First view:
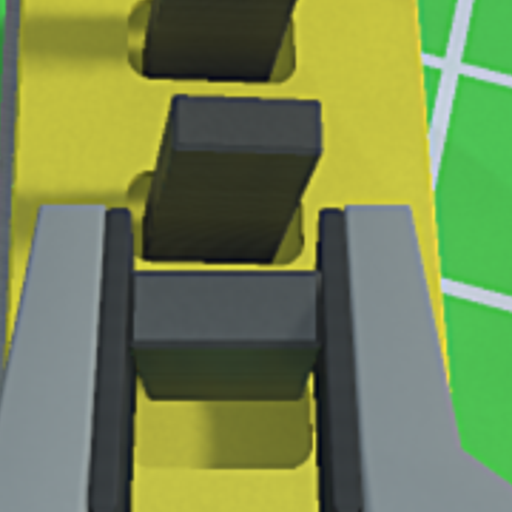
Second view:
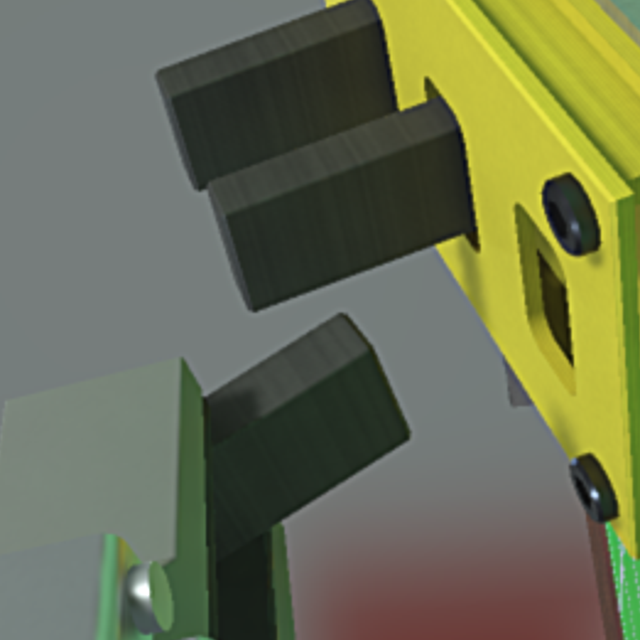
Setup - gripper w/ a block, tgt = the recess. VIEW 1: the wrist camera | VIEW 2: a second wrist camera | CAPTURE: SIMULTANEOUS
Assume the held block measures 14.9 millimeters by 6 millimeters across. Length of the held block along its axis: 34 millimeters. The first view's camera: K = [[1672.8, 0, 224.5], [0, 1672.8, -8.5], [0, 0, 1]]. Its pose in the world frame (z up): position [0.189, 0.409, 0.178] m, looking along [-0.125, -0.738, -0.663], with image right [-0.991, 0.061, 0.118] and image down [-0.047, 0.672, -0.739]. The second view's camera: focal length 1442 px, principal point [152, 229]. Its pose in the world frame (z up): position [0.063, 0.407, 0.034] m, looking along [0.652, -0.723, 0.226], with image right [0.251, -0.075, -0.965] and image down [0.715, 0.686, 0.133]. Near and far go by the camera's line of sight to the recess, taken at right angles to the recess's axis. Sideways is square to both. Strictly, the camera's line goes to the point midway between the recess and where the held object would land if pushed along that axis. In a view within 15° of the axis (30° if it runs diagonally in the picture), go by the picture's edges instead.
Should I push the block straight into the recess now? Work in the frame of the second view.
Not yet. Tilt the block's rear end 11° toward the top of the picture, pivoting on its tip. Then slide it straight in.
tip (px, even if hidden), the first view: [225, 369]
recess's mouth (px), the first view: [218, 416]
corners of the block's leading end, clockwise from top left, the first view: [152, 342], [297, 342], [298, 395], [151, 395]
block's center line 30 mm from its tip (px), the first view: [225, 316]
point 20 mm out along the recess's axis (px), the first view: [246, 360]
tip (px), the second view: [380, 374]
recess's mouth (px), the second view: [545, 301]
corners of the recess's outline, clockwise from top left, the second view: [511, 190], [564, 263], [578, 407], [528, 333]
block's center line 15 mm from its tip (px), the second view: [246, 458]
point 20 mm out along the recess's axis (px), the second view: [347, 375]
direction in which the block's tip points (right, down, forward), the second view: [0.85, -0.53, 0.04]
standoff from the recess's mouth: 17 mm
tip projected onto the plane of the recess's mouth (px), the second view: [546, 312]
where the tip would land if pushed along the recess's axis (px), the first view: [203, 415]
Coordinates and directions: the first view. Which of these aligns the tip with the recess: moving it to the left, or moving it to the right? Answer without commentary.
right
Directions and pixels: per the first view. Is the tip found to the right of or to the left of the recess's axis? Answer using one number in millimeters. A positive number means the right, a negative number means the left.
-1
